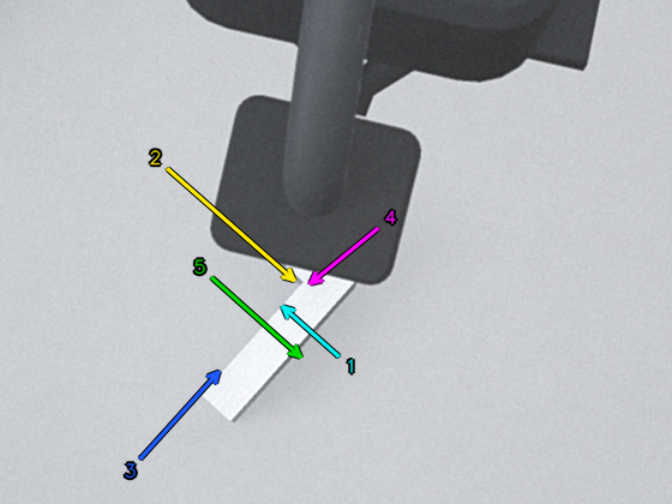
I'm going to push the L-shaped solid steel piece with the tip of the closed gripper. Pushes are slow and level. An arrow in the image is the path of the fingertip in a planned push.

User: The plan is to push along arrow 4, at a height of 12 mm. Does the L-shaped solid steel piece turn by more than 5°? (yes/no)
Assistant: no
